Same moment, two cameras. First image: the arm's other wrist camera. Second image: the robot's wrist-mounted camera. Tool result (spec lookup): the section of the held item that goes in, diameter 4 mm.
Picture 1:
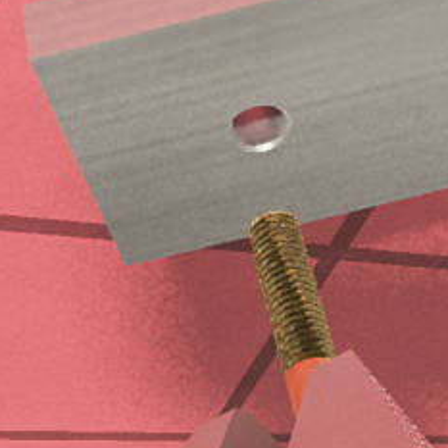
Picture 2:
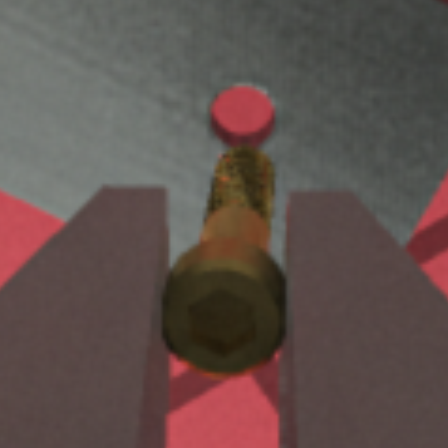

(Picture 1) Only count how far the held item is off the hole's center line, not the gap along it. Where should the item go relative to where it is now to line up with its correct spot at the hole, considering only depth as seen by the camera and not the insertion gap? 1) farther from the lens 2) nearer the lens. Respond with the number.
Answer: 1

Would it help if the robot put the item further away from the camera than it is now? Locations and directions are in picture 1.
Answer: Yes

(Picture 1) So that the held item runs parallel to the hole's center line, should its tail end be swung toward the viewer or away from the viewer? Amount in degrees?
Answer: 2 degrees away

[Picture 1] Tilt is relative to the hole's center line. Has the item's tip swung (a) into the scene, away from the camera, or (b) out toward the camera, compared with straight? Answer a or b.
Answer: a

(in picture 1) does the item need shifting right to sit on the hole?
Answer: yes

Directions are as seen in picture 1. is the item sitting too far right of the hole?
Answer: no
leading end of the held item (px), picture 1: (273,227)
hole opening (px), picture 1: (259,129)
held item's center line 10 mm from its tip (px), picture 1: (301,333)
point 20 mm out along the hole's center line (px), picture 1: (309,335)
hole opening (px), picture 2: (242,119)
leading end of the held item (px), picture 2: (245,173)
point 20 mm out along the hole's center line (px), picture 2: (240,192)
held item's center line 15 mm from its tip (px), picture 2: (233,247)
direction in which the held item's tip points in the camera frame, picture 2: [0.08, -0.31, 0.95]
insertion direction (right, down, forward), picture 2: [0.04, -0.29, 0.96]
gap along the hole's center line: 10.6 mm
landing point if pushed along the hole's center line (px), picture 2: (245,137)
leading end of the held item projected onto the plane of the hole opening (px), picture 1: (248,122)

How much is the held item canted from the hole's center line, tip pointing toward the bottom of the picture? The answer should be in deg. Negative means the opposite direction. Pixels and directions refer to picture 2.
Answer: -1
